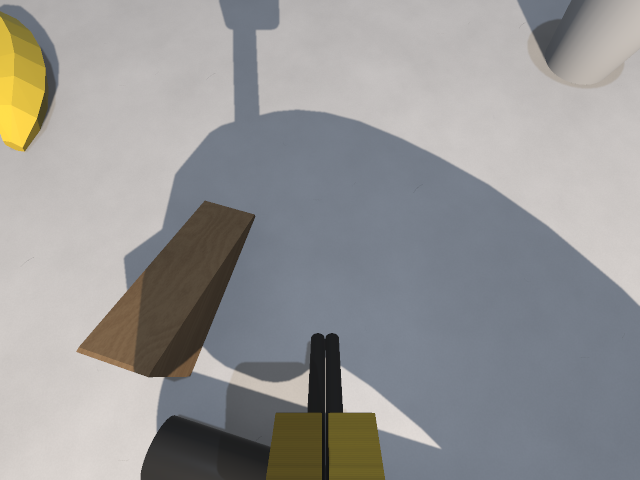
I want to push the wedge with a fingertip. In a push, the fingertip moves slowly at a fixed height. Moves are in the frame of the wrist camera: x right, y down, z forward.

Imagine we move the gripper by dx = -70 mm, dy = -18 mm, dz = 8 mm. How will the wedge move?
It slides along with almost no turn.
